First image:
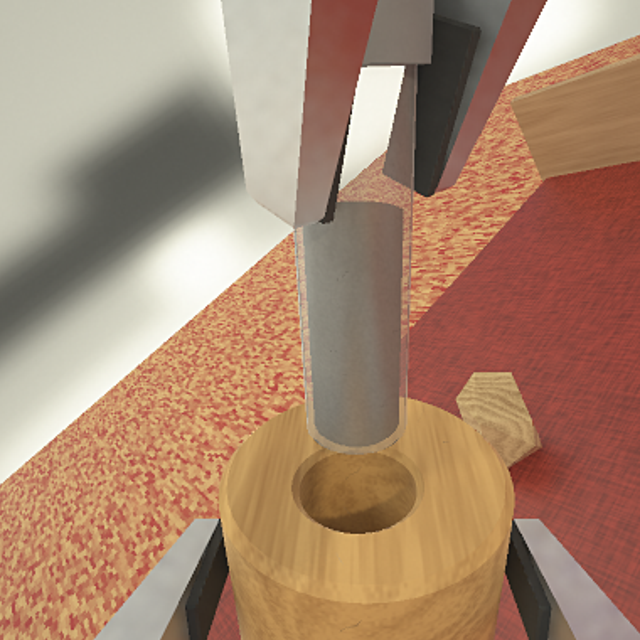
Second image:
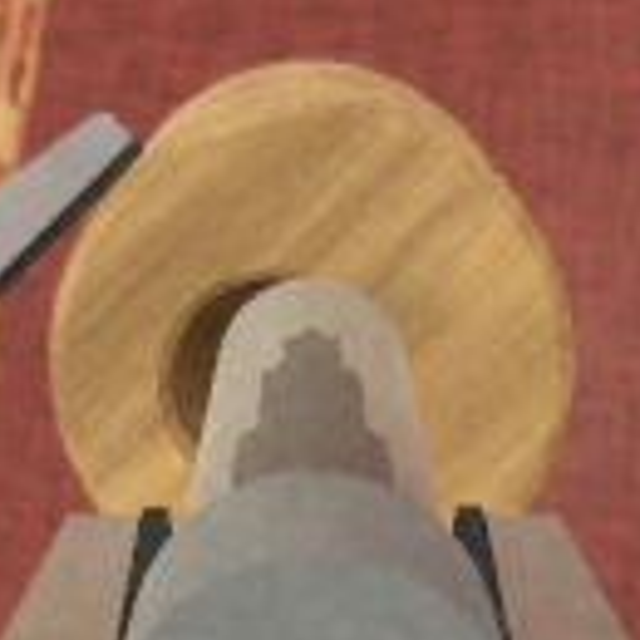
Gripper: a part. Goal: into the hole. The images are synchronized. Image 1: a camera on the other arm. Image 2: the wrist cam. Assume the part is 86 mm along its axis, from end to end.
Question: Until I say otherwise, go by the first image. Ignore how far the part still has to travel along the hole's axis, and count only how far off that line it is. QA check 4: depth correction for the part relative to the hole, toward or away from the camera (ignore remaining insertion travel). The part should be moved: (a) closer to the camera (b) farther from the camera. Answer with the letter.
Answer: a
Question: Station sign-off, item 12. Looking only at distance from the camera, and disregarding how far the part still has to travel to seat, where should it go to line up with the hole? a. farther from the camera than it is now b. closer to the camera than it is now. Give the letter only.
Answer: b
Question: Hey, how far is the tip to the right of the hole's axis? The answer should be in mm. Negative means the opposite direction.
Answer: 0.0
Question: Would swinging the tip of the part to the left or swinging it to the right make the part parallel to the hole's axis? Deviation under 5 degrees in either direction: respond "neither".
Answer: neither
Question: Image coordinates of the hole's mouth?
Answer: [357, 482]
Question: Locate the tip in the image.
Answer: [356, 426]
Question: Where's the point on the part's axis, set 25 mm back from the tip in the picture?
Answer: [354, 324]
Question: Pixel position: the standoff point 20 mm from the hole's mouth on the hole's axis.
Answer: [356, 406]
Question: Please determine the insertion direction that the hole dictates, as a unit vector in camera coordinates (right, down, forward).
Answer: [0.02, 0.90, 0.44]
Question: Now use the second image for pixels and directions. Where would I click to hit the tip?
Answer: [311, 368]
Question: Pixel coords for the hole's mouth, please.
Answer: [272, 384]
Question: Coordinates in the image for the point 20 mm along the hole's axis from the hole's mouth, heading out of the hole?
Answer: [268, 437]
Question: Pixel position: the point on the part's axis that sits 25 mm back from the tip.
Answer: [311, 438]
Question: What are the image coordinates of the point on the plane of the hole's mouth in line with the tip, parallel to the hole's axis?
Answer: [311, 345]
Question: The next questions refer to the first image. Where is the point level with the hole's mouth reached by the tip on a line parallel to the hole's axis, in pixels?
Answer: [357, 462]
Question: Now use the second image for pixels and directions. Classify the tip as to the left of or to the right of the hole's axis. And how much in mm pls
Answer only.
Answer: 4.6 mm right
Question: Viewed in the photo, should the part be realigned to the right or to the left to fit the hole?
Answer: Left
